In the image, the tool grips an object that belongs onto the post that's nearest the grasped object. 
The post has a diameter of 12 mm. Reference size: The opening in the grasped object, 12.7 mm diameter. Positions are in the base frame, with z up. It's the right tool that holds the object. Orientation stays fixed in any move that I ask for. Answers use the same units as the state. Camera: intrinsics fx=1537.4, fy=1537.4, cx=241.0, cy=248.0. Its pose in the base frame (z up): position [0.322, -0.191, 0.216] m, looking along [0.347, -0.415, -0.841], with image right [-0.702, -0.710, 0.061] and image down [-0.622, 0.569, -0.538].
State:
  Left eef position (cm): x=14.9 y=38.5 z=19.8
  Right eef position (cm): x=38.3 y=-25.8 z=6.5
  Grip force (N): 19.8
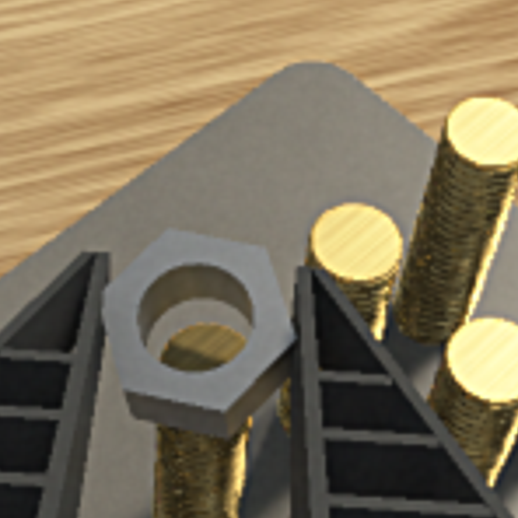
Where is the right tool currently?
x=38.3 y=-25.8 z=6.5
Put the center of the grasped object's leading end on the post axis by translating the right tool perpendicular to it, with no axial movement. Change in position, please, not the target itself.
x=-0.1 y=-0.1 z=0.0
